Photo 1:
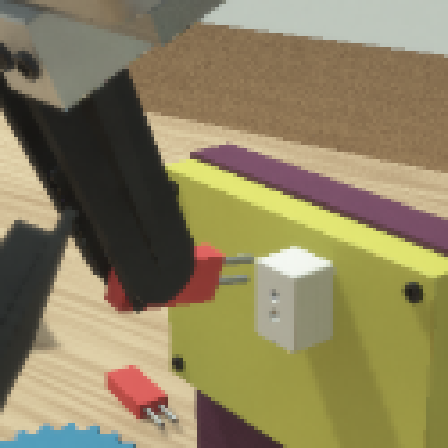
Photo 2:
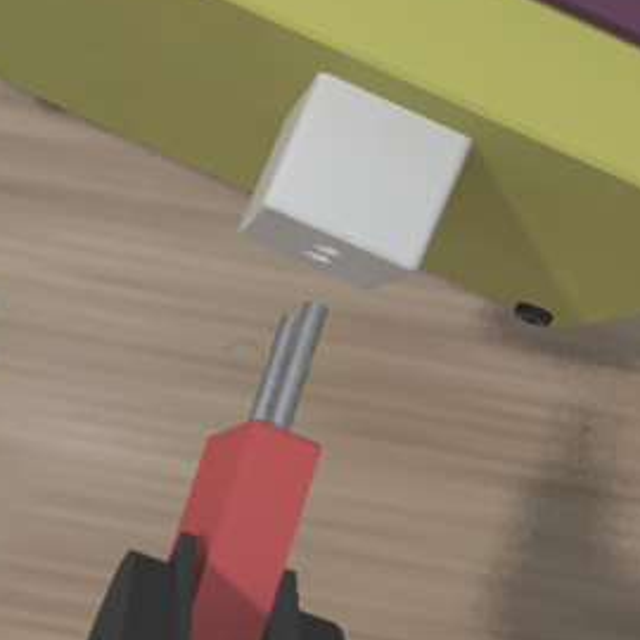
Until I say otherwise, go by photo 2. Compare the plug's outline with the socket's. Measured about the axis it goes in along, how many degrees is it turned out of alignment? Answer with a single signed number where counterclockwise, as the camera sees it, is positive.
-9 degrees
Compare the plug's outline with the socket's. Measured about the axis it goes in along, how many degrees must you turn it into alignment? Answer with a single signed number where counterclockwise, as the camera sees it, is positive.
+9 degrees
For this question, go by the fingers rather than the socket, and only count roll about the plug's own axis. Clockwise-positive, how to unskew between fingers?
-7°
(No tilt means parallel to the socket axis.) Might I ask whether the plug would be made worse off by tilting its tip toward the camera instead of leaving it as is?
No
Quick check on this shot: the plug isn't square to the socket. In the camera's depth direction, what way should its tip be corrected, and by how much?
Toward the camera, 11°
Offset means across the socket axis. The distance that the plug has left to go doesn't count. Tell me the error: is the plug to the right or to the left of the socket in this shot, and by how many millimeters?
To the right, 0.9 millimeters
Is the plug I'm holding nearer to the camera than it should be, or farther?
It's nearer than it should be.
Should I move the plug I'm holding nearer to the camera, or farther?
I should move it farther.
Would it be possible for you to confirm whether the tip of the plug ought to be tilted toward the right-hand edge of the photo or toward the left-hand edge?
It ought to be tilted toward the right-hand edge.
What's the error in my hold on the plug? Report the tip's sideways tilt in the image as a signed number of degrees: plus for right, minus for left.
-5°
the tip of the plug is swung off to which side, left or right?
left
